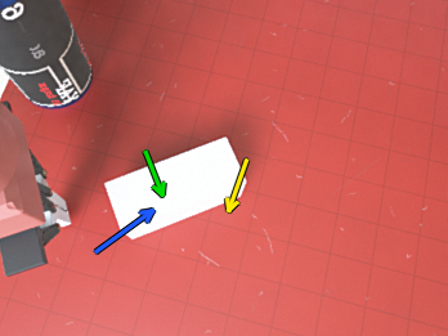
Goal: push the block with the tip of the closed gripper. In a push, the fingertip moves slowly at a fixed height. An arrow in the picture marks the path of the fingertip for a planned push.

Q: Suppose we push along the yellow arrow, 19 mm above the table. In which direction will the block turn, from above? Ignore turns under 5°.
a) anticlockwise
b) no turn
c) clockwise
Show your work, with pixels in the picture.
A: The push goes from (246, 160) to (228, 210).
In the picture, it goes mostly down.
The center of mass is at (177, 190).
The push's line passes right of the center of mass.
Pushing down, right of the center of mass, turns it clockwise.
Answer: c
